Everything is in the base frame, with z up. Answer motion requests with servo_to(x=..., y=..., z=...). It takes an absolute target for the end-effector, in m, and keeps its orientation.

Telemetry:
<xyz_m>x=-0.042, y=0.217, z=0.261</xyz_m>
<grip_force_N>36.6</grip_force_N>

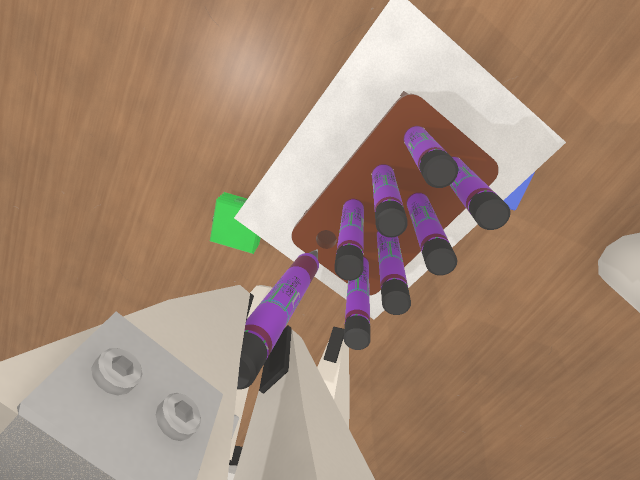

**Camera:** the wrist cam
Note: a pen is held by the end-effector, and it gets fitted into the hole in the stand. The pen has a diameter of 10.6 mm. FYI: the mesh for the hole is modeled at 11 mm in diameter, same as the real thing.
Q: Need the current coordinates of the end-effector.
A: x=-0.042, y=0.217, z=0.261
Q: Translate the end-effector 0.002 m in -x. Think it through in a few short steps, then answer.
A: Now at x=-0.042, y=0.217, z=0.261
Move by x=-0.002, y=0.000, z=0.000
x: -0.042 - 0.002 = -0.044
y: 0.217 + 0.000 = 0.217
z: 0.261 + 0.000 = 0.261
Answer: servo_to(x=-0.044, y=0.217, z=0.261)
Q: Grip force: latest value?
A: 36.6 N
